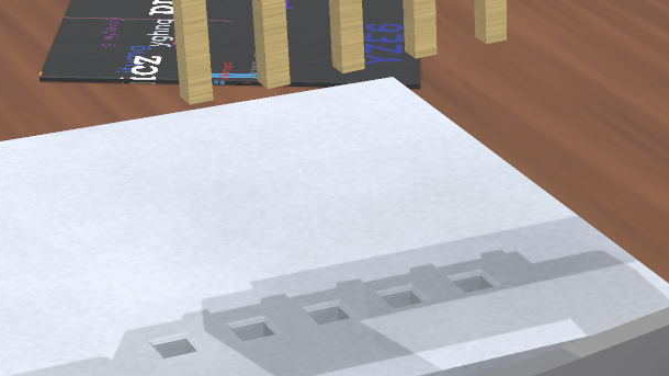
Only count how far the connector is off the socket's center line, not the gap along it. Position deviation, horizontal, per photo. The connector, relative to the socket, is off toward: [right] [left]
Right
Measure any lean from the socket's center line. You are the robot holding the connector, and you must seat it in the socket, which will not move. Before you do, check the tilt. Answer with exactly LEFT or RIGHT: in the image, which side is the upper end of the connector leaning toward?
LEFT
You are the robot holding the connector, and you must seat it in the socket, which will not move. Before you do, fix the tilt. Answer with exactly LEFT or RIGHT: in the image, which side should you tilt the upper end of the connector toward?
RIGHT
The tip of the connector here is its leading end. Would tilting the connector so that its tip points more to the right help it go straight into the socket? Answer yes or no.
no
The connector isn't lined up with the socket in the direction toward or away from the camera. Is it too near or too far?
Too far
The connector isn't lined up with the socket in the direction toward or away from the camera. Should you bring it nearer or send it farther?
Nearer
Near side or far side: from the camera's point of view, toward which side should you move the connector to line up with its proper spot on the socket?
Near side
